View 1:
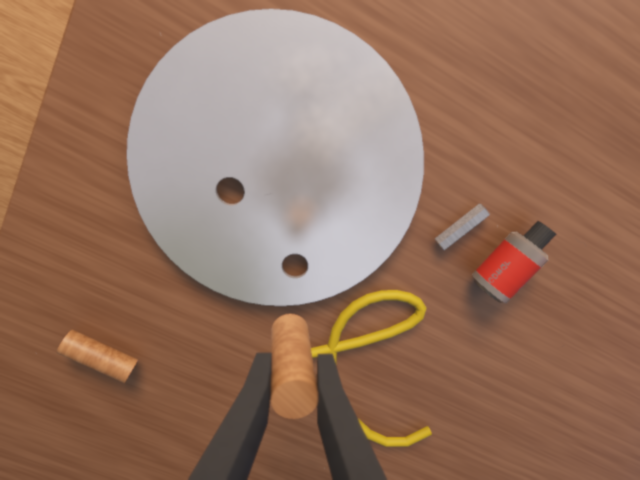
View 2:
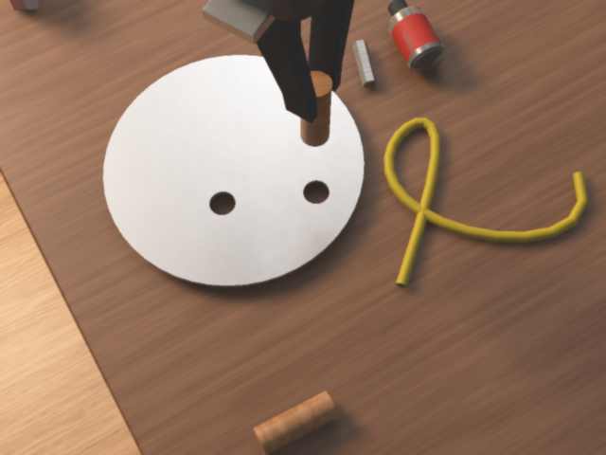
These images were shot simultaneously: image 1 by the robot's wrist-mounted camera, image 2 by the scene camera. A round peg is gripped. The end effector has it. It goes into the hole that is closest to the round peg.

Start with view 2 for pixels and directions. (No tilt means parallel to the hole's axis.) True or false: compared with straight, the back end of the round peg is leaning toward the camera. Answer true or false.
false
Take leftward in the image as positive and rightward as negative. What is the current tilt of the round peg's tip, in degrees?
2°
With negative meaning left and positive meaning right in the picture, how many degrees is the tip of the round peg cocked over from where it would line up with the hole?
-2°
